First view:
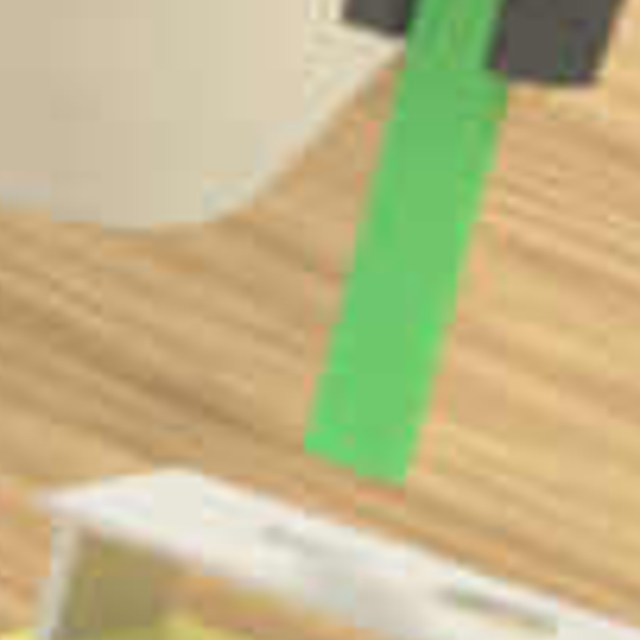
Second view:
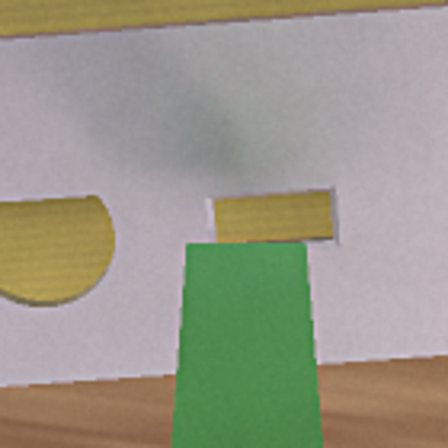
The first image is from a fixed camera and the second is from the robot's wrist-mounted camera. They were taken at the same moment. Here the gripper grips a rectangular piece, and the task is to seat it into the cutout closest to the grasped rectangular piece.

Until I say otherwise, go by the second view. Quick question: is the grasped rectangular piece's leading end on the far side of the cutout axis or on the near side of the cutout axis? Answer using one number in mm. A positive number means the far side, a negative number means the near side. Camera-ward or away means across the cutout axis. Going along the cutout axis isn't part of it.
0.1

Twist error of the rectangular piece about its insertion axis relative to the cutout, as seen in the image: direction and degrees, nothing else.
clockwise 4°

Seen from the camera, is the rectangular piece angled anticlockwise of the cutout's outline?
No

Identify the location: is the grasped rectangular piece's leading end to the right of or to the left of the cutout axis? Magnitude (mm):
Left, 3.1 mm

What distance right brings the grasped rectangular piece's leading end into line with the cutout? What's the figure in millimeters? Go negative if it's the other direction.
3.1
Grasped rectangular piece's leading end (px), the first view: (353, 465)
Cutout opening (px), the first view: (309, 546)
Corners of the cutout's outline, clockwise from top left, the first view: (253, 531), (272, 527), (364, 560), (346, 564)
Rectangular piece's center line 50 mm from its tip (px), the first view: (455, 83)
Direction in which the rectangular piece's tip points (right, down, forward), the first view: [-0.26, 0.93, 0.26]
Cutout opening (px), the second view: (273, 222)
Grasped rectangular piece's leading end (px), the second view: (246, 266)
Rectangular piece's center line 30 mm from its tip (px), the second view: (247, 400)
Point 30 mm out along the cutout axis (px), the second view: (278, 340)
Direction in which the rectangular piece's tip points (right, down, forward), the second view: [-0.01, -0.32, 0.95]
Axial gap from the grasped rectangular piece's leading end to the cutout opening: 11.8 mm
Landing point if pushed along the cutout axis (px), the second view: (246, 223)
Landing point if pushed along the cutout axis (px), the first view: (330, 553)
